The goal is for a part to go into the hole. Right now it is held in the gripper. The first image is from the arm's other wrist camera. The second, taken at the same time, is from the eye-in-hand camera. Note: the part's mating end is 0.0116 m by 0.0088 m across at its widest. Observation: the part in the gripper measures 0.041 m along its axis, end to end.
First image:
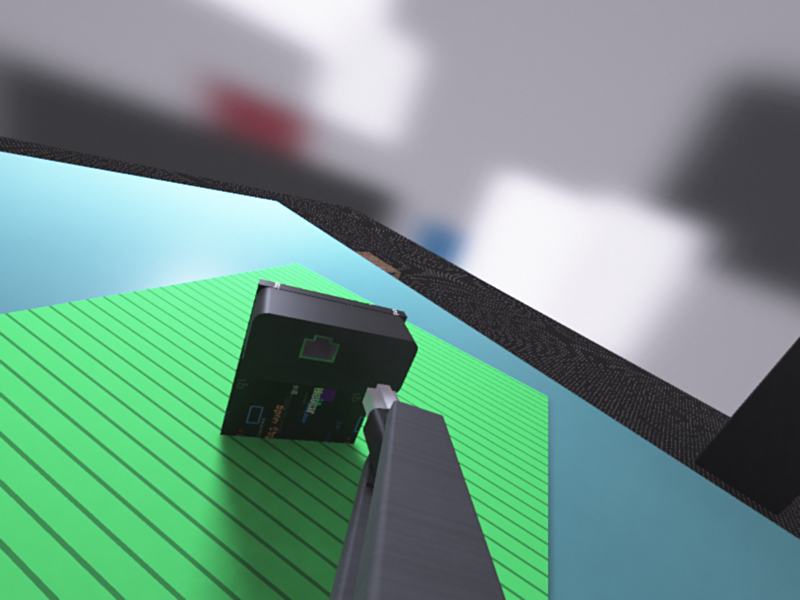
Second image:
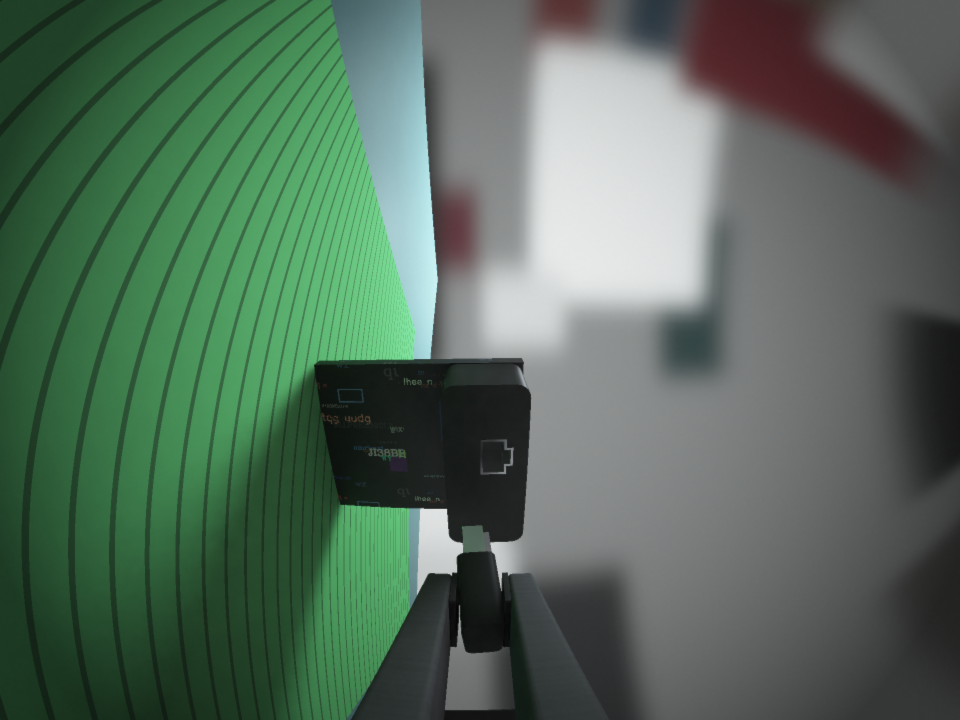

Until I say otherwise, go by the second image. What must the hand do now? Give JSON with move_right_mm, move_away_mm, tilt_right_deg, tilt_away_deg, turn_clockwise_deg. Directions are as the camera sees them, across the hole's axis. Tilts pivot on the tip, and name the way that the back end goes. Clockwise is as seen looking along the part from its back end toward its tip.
{"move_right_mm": 8.4, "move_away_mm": -24.3, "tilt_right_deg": -4, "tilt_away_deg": 0, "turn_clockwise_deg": 0}
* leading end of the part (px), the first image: (378, 396)
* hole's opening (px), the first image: (319, 350)
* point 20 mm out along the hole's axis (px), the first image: (324, 383)
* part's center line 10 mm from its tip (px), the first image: (385, 412)
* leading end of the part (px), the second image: (472, 537)
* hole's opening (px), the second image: (493, 457)
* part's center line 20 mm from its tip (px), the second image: (477, 581)
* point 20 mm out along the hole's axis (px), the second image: (497, 492)
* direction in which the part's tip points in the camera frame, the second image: [-0.09, -0.29, 0.95]
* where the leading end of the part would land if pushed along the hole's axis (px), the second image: (472, 513)
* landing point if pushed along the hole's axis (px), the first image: (371, 375)

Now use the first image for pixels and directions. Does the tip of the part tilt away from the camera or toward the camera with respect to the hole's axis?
away

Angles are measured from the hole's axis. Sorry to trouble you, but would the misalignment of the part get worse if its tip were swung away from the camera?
Yes
